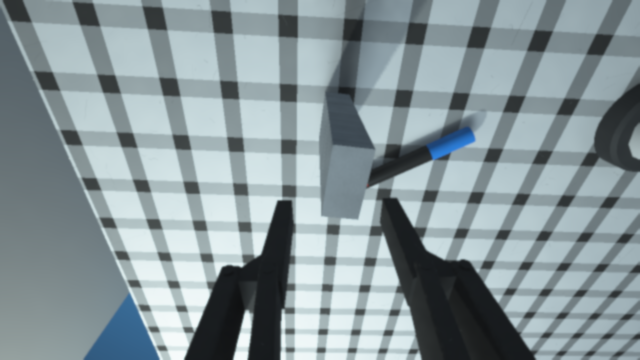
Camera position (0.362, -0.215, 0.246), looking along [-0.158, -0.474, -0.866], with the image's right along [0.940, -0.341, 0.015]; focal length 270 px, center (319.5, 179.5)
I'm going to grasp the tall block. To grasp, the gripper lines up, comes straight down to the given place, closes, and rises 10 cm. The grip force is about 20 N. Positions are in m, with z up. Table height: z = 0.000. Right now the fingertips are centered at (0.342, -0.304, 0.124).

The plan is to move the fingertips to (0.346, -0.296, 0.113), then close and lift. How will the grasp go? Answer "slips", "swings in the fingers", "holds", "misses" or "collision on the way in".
holds
